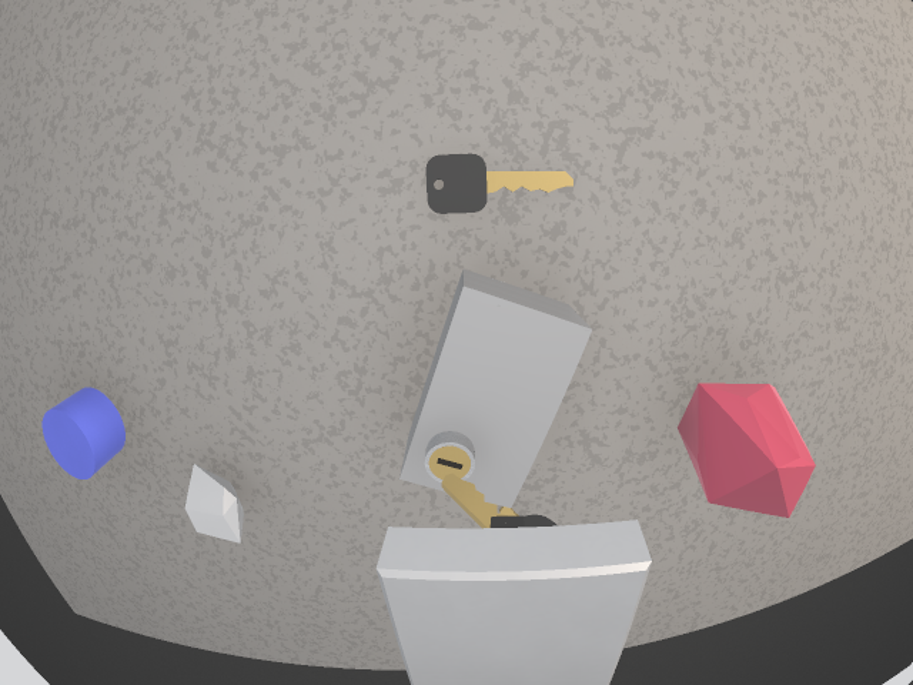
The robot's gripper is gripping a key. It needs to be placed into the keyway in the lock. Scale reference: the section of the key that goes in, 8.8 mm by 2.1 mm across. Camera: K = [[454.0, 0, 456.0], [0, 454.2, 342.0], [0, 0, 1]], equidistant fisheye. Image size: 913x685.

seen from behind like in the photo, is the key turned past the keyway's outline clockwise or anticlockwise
anticlockwise
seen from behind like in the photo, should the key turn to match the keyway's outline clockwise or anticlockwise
clockwise
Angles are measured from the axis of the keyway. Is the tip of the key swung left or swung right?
It's swung left.
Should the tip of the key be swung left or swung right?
It should be swung right.
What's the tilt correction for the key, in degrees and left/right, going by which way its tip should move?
28.6° right
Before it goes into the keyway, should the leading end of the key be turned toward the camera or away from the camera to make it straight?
toward
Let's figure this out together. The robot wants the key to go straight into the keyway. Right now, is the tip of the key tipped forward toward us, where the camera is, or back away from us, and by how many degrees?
Back away from us, 6.1 degrees.
